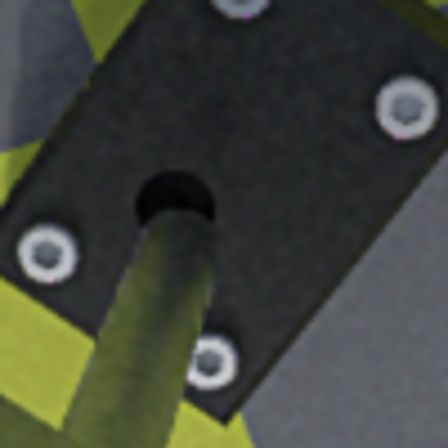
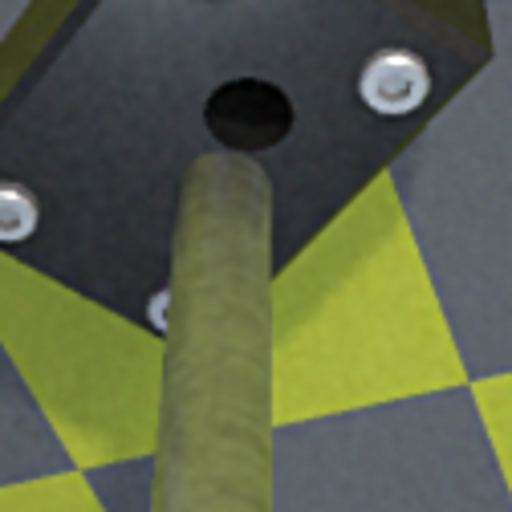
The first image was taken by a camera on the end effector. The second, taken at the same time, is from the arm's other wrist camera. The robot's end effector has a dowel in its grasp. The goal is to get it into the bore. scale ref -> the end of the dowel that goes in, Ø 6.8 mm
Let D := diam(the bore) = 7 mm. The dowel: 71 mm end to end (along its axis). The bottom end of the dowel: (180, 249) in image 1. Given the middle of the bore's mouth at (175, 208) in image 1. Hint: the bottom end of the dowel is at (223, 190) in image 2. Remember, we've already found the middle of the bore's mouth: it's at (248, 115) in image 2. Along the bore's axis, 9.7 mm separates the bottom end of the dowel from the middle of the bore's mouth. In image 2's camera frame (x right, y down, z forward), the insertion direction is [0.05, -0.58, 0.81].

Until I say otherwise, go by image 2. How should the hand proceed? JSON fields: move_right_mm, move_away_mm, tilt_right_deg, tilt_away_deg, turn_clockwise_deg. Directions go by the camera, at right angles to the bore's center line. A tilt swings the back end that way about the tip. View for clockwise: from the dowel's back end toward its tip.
{"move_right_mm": 1.5, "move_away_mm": 0.0, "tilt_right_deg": -2, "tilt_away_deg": 2, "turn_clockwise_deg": 0}
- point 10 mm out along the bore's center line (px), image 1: (162, 248)
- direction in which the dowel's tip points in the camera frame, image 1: [0.04, -0.37, 0.93]
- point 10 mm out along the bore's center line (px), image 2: (243, 194)
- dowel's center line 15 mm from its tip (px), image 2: (218, 327)
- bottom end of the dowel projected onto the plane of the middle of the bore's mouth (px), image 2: (229, 113)
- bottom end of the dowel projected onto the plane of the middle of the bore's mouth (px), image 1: (192, 210)
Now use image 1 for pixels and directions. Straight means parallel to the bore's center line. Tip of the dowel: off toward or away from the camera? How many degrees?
Toward, 2°
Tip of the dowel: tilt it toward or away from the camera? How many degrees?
Away, 2°
